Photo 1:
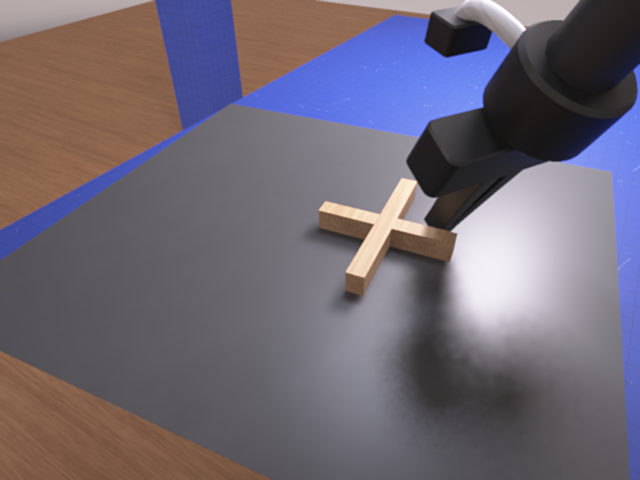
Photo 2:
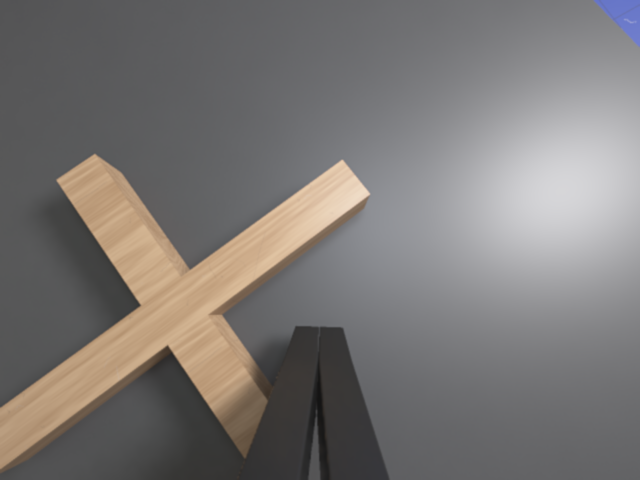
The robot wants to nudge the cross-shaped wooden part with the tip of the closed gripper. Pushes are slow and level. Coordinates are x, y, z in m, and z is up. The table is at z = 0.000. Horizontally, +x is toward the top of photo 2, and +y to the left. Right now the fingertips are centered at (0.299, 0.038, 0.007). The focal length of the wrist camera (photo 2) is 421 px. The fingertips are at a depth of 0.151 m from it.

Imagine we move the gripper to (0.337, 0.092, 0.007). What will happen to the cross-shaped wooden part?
It slides, and turns counterclockwise by about 15° (seen from above).
